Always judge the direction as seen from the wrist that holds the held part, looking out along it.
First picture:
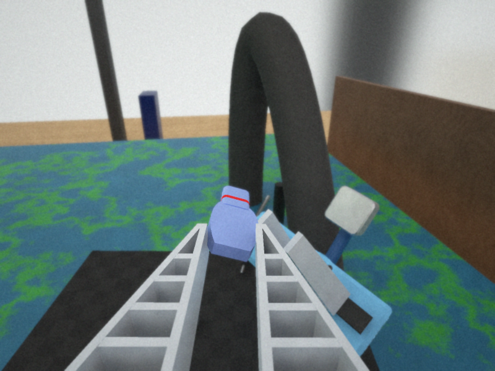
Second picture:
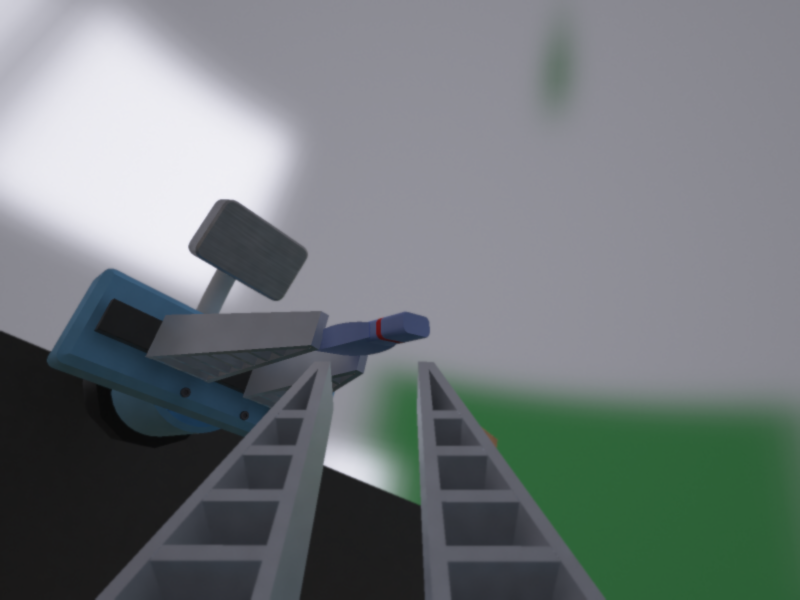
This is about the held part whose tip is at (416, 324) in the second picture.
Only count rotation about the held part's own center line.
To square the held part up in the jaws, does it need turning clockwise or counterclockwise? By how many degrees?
counterclockwise, 17 degrees
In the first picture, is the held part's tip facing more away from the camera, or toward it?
away
